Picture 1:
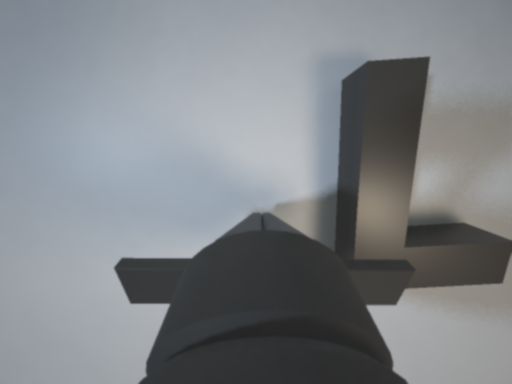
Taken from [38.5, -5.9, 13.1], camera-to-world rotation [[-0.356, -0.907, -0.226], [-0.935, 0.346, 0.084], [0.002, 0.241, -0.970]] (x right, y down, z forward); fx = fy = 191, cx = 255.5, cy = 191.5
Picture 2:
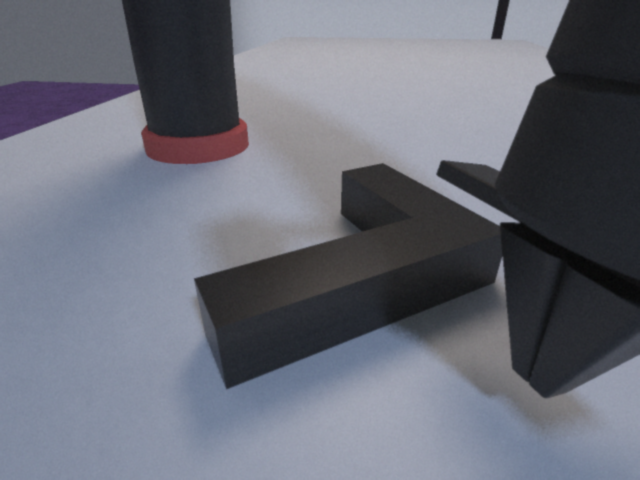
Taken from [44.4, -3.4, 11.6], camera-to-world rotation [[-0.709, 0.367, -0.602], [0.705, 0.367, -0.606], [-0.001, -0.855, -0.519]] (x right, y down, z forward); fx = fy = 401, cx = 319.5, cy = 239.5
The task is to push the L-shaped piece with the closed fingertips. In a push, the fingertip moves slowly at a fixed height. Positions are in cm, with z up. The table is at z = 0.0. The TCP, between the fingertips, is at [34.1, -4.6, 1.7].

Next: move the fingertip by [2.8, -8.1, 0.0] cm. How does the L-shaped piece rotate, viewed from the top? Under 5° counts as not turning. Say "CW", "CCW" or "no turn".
CW
